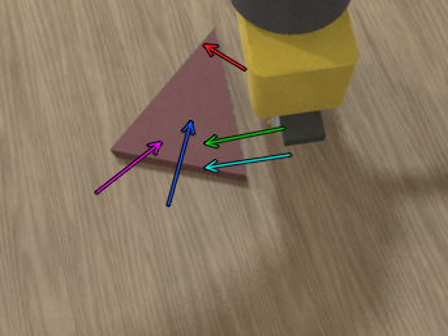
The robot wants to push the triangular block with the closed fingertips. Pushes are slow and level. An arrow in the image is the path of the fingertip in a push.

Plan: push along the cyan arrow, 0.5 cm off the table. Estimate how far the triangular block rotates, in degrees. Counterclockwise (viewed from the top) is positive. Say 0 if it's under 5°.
-31
